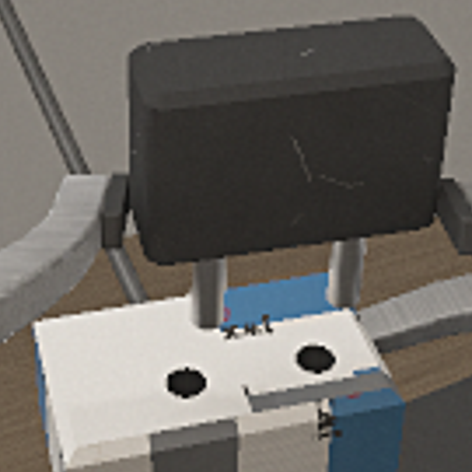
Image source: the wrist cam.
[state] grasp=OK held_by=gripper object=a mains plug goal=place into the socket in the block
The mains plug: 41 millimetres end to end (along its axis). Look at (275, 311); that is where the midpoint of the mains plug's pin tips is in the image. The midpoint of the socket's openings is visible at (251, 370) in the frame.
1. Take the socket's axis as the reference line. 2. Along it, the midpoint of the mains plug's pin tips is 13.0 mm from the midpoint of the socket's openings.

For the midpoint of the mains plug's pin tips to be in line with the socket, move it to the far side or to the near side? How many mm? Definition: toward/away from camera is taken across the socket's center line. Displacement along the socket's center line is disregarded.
2.0 mm to the far side
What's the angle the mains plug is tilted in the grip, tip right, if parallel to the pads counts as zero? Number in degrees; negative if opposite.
0
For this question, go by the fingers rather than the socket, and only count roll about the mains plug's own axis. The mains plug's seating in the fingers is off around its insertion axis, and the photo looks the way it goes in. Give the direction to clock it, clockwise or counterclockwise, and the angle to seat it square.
clockwise, 14°
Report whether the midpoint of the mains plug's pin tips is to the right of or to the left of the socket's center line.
right
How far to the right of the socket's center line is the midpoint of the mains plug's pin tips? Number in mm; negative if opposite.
3.0
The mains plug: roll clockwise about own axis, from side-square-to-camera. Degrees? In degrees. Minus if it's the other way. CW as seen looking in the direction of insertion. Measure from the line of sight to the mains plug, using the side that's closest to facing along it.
-19
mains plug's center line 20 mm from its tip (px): (283, 192)
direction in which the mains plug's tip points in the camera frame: [-0.01, 0.86, 0.51]
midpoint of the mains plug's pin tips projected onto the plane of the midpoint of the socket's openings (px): (272, 382)
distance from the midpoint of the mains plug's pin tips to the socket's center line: 3.6 mm
